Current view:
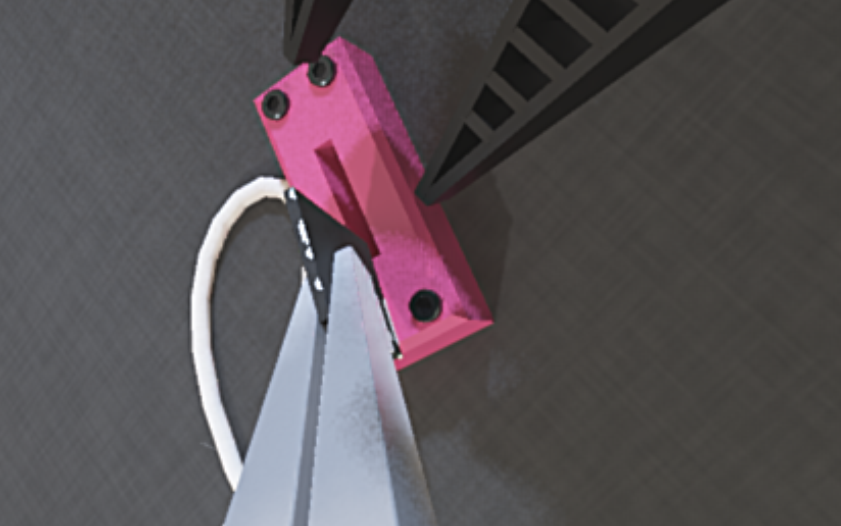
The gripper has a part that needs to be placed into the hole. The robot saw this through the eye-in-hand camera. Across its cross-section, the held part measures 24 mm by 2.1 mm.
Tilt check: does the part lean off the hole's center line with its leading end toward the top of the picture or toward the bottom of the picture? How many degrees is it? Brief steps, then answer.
Leading end at (380, 300)
30 mm back along its center line: (310, 255)
If it were straight, that would be at (296, 292)
The difference has a component of 38.8 px toward the top of the picture
At about 6.23 px/mm, that's 38.8 / 6.23 = 6.2 mm
Its tail end leans asin(6.2 / 30) = 12° that way, so its leading end points toward the bottom of the picture
=> down, 12°
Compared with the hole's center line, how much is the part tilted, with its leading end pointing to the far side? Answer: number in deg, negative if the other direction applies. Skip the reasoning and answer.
2
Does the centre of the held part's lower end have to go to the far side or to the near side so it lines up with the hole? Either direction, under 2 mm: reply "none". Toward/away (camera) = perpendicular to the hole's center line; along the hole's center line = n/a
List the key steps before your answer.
Leading end at (380, 300), hole at (346, 200)
Gap along the axis ≈ 2.0 mm
Pushed straight in, it lands at (385, 301)
Its miss has a component of 58.1 px to the near side
Scale that way ≈ 4.55 px/mm
Offset = 58.1 / 4.55 = 12.8 mm
=> far side
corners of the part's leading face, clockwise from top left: (358, 247), (367, 243), (403, 356), (393, 360)
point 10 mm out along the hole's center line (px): (320, 193)
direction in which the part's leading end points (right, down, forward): [0.46, 0.23, 0.86]
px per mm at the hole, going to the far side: 4.4
